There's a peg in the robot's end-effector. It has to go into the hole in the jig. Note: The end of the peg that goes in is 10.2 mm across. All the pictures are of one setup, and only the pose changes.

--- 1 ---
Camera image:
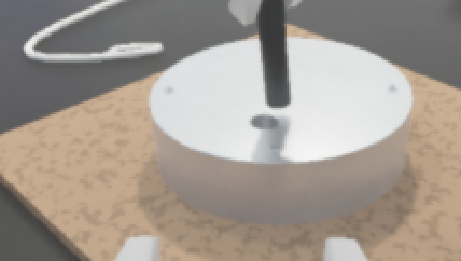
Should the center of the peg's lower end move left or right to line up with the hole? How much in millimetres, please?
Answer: Left, 5.5 mm
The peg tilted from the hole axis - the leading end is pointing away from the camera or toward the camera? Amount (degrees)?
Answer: Away, 1°
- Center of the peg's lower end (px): (278, 103)

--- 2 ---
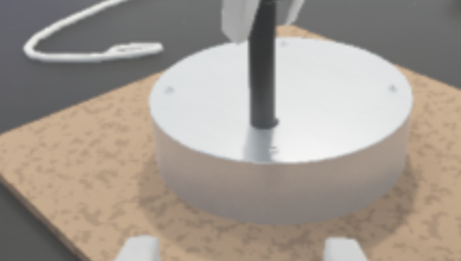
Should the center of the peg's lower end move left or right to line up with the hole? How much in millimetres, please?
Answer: Right, 1.0 mm
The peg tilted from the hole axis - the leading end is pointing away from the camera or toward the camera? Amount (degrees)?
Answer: Away, 2°
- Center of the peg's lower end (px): (262, 122)

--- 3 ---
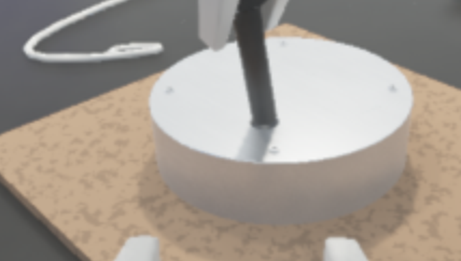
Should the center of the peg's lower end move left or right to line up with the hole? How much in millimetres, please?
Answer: 0.0 mm
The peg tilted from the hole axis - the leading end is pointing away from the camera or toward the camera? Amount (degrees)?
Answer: Away, 9°
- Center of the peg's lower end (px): (264, 117)

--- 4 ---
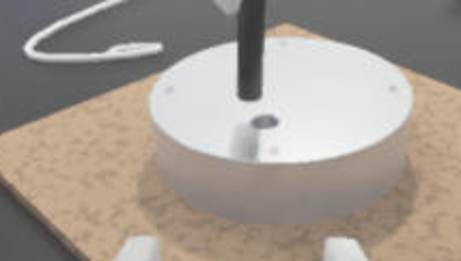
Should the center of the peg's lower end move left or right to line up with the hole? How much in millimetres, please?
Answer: Right, 5.5 mm
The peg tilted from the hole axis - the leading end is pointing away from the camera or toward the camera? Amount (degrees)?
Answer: Away, 1°
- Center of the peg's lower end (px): (249, 97)

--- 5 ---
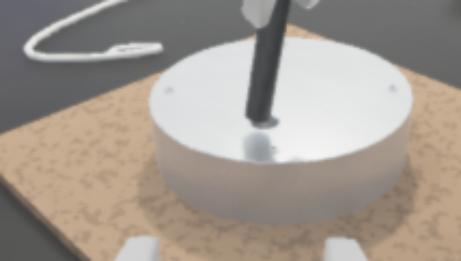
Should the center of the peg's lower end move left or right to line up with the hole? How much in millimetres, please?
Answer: Right, 2.8 mm
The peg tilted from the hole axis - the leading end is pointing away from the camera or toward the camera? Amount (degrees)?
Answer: Toward, 9°
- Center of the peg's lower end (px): (257, 118)

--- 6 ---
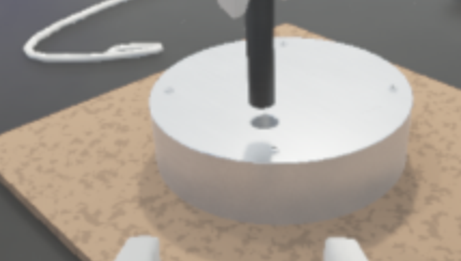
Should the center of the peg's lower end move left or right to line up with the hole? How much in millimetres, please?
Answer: Right, 0.9 mm
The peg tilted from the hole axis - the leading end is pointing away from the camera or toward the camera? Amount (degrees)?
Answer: 0°
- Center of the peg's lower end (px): (262, 103)

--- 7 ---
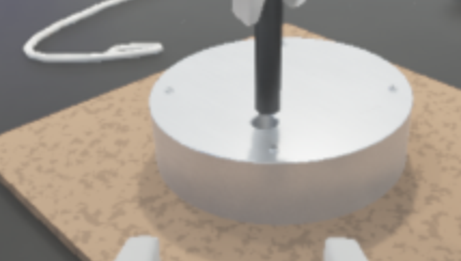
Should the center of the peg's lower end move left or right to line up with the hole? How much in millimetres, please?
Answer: Left, 1.2 mm
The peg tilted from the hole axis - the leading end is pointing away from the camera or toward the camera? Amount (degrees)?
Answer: Toward, 3°
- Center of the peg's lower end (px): (267, 110)

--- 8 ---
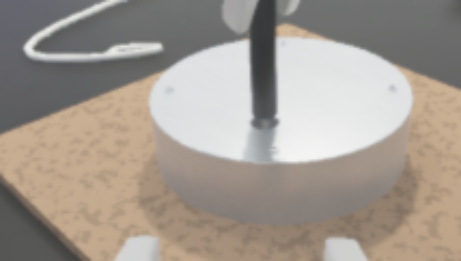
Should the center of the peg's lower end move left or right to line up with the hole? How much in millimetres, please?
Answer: 0.0 mm
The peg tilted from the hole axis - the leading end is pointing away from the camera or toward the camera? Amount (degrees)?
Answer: 0°
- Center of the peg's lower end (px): (264, 113)
